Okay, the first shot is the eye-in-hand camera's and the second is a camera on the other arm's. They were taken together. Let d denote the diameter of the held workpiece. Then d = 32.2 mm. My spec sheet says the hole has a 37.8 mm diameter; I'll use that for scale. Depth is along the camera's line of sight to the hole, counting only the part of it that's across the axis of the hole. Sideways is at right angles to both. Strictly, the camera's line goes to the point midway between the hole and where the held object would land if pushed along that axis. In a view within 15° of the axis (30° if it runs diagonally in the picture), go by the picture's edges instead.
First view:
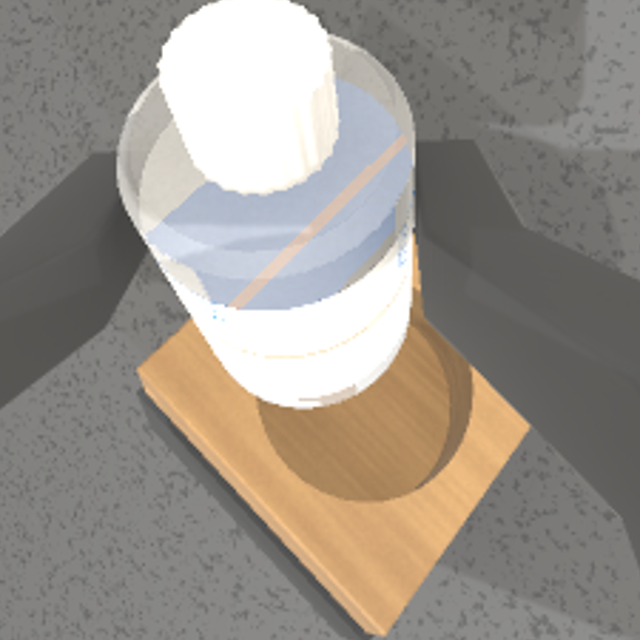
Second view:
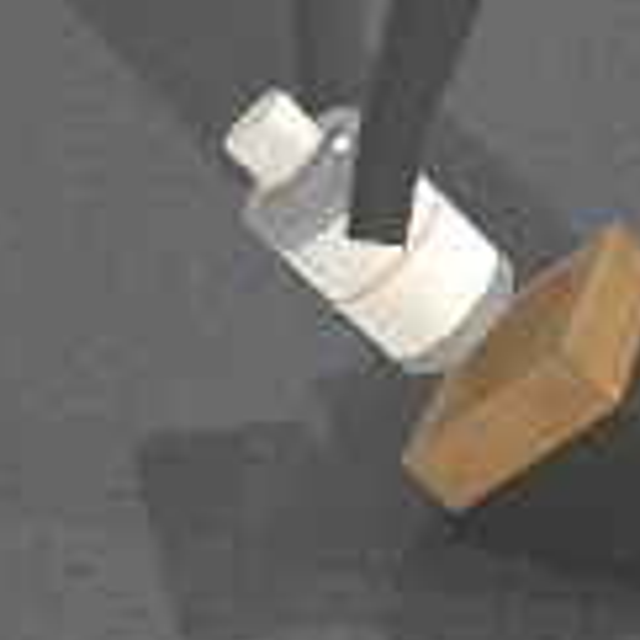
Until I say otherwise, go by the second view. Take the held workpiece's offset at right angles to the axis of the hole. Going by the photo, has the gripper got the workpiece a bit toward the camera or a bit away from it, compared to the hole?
A bit toward the camera, 11.9 mm.
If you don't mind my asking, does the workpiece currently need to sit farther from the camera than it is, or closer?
farther
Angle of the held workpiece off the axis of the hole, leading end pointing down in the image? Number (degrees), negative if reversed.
-1
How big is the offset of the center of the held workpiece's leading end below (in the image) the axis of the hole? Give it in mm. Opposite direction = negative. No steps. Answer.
+6.5
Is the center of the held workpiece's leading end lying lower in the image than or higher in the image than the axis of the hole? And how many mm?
Lower, 6.5 mm
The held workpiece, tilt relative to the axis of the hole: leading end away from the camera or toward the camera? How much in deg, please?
Away, 11 degrees
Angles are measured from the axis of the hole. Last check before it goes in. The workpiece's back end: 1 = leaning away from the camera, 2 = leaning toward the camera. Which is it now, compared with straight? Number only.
2
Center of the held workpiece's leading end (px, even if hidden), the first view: (311, 307)
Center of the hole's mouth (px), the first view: (366, 378)
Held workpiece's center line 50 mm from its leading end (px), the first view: (266, 139)
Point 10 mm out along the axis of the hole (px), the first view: (375, 363)
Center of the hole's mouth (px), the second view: (514, 331)
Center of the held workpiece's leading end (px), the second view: (464, 322)
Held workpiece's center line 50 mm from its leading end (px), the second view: (302, 167)
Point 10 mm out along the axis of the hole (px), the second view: (484, 301)
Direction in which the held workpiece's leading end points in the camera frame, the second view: [0.64, 0.63, 0.44]
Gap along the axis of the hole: 12.2 mm
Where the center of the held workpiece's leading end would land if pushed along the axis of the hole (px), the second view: (502, 360)
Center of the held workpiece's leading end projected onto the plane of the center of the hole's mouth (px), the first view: (304, 329)
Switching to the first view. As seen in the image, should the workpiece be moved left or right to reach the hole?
Right
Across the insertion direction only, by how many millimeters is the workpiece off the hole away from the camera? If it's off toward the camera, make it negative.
+3.1 mm
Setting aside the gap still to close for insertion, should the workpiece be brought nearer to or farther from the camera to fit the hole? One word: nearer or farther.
nearer
